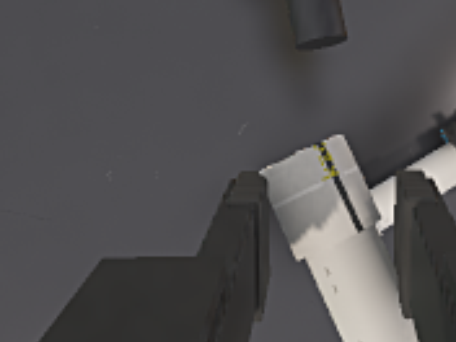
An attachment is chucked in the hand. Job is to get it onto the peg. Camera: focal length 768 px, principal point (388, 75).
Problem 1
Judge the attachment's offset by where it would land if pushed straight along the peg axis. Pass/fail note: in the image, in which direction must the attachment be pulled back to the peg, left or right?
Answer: Right
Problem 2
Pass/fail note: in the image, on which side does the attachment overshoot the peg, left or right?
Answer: Left
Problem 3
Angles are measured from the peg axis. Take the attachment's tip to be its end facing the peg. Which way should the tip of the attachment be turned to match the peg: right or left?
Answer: Right
